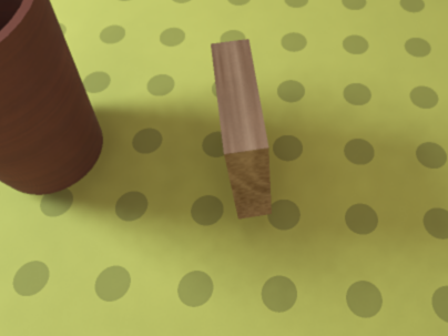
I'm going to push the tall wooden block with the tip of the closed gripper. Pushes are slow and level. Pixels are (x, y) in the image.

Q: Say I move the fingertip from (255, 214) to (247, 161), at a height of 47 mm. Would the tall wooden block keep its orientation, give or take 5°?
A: Yes

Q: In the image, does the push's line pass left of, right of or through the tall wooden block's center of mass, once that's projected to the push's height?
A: Through it

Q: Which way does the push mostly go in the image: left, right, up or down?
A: up
